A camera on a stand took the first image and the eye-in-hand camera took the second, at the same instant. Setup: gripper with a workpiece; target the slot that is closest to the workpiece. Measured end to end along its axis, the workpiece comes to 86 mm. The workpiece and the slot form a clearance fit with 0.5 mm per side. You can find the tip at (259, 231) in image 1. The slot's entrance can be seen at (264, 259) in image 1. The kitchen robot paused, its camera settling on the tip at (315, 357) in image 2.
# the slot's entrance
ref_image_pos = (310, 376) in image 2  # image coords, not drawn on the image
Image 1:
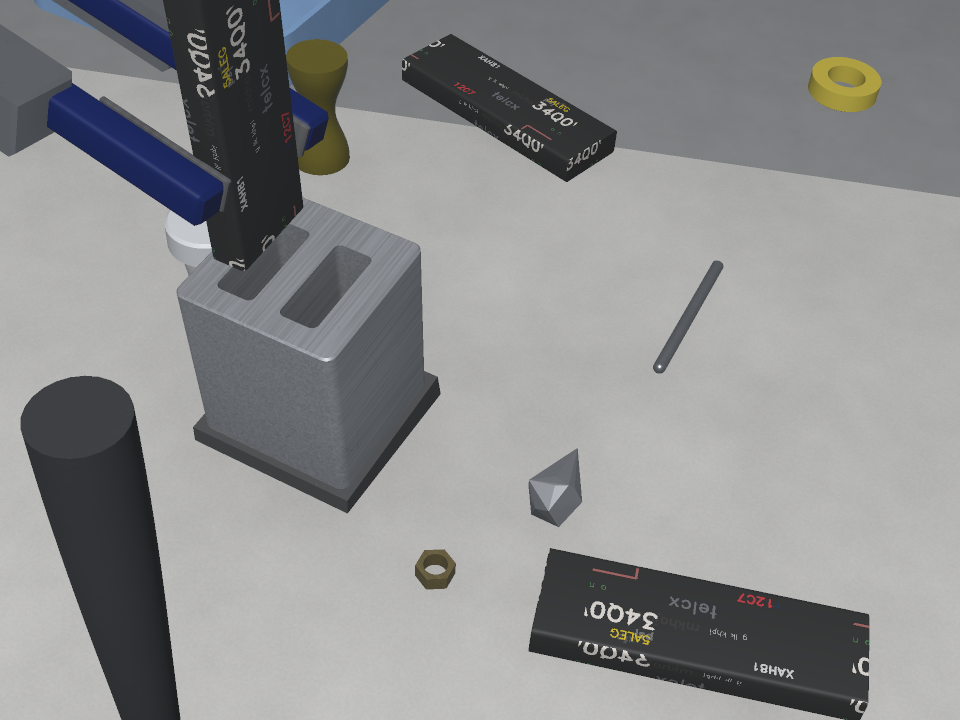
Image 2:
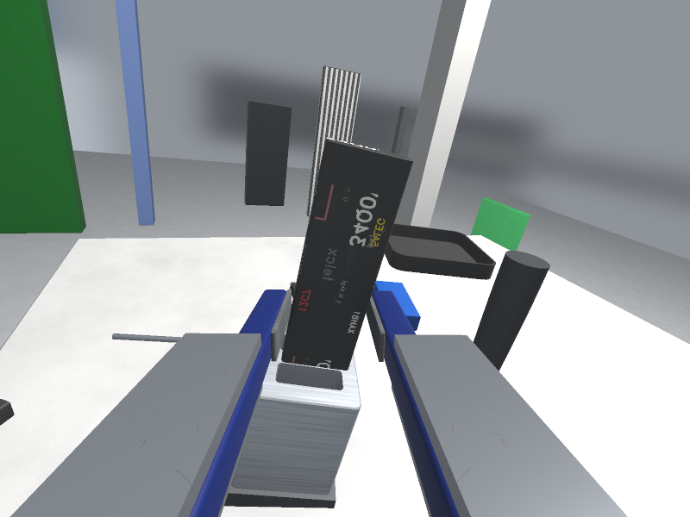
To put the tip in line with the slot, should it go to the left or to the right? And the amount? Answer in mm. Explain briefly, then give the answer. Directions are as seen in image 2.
Tip at (315, 357), slot at (310, 376)
Gap along the axis ≈ 10.4 mm
Pushed straight in, it lands at (310, 376)
Its miss has a component of 0.5 px to the right
Scale that way ≈ 2.32 px/mm
Offset = 0.5 / 2.32 = 0.2 mm
Answer: 0.2 mm left
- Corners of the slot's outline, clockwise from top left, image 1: (276, 218), (312, 233), (250, 302), (214, 286)
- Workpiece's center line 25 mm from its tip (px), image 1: (247, 159)
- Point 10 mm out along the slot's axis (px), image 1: (260, 232)
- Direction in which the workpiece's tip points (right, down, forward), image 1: [-0.02, 0.64, 0.77]
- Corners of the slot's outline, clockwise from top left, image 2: (278, 362), (341, 370), (343, 390), (274, 382)
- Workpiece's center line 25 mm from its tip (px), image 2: (328, 308)
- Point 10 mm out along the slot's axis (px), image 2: (314, 358)
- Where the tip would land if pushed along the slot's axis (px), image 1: (263, 259)
